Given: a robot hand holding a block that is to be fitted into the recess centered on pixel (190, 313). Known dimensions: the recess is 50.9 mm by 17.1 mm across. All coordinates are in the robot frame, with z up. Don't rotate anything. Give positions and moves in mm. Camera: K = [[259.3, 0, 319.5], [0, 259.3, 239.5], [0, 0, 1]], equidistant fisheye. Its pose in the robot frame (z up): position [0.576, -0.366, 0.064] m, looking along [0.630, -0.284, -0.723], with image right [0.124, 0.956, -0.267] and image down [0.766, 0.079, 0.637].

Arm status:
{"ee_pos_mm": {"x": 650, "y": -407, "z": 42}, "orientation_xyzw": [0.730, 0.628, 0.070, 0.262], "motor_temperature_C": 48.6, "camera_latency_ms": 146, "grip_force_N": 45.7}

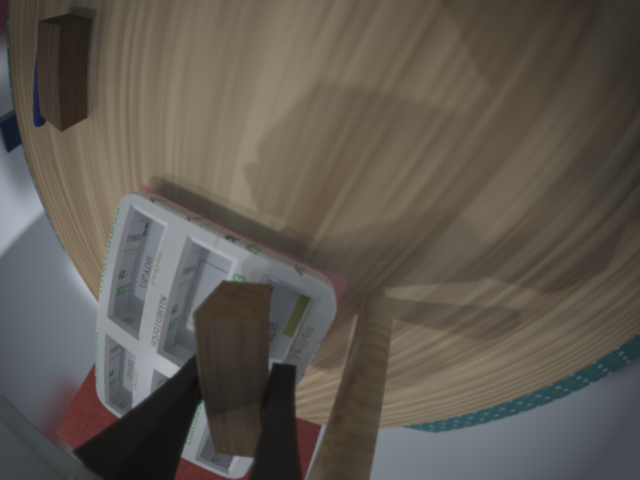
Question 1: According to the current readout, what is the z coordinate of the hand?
42
